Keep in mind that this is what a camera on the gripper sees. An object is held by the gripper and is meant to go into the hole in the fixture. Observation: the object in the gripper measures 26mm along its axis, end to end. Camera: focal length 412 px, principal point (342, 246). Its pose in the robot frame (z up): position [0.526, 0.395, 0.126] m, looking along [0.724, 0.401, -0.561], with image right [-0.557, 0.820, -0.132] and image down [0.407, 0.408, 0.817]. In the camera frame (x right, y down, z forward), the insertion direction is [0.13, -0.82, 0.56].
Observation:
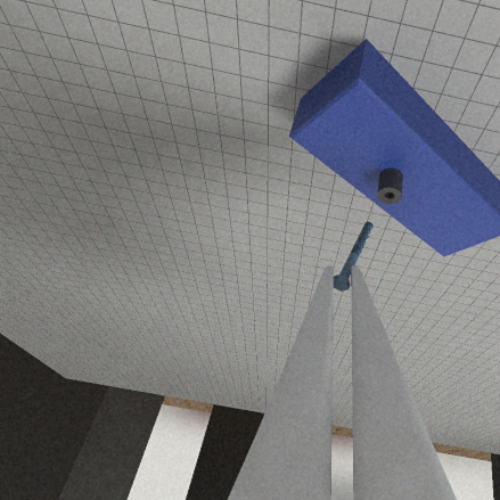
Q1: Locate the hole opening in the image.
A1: (389, 196)
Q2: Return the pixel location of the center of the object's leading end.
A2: (369, 224)
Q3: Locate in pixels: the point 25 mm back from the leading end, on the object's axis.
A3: (341, 282)
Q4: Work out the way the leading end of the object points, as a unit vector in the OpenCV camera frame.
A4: [0.36, -0.68, 0.63]
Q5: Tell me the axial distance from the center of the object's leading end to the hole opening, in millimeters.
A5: 14.0 mm
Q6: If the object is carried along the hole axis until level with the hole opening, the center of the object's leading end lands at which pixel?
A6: (373, 192)
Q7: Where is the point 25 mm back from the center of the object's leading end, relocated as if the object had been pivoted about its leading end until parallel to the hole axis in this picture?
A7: (361, 293)
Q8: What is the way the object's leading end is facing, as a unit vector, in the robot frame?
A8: [-0.02, 0.27, -0.96]
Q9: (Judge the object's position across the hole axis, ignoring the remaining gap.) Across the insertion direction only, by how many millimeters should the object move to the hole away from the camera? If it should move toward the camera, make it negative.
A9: +1.0 mm
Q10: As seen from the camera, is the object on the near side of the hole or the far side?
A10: near
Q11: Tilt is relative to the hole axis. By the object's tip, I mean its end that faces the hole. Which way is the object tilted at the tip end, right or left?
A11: Right
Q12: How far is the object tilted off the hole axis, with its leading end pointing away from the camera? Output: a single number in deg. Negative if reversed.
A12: 8
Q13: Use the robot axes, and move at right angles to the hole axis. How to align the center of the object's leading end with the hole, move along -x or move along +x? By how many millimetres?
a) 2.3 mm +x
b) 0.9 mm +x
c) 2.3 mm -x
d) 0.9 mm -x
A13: c
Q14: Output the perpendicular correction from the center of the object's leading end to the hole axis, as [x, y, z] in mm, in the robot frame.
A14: [-2.3, 5.2, 0.0]
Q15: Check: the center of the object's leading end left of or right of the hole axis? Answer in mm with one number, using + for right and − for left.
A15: -5.6
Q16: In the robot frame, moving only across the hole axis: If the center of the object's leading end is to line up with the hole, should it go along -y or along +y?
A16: +y
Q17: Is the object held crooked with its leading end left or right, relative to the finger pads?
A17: Right
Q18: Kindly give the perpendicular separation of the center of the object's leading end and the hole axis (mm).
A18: 5.7 mm
